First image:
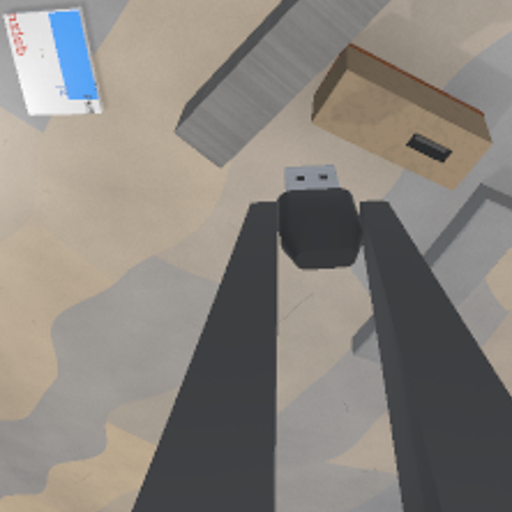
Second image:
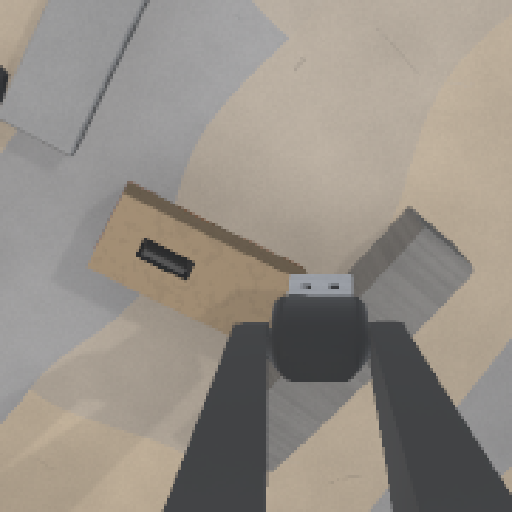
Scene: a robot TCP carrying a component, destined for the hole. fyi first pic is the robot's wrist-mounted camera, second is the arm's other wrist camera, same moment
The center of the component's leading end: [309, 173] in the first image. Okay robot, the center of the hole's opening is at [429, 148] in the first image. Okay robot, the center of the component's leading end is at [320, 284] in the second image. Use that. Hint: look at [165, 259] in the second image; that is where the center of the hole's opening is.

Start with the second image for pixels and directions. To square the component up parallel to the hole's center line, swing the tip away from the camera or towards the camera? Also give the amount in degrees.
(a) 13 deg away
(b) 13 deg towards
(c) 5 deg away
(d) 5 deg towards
c
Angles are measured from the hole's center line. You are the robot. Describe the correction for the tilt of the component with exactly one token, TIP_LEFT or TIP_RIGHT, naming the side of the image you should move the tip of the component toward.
TIP_LEFT
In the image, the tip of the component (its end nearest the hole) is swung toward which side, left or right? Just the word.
right
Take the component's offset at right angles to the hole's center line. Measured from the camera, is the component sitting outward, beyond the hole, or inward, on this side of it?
Outward
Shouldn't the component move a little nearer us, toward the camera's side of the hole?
Yes
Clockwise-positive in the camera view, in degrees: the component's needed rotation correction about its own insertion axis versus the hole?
28°
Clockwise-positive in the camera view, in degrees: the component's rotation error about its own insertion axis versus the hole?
-28°
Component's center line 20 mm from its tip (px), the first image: [318, 222]
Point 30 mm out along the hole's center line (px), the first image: [442, 226]
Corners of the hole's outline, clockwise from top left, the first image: [415, 132], [453, 151], [443, 163], [405, 145]
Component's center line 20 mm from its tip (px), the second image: [319, 331]
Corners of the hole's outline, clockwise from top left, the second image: [144, 236], [196, 262], [186, 281], [134, 255]
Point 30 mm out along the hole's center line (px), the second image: [157, 307]
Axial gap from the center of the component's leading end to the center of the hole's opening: 14.2 mm
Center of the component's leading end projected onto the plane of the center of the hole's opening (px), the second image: [310, 263]
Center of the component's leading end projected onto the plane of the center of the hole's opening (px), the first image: [312, 139]
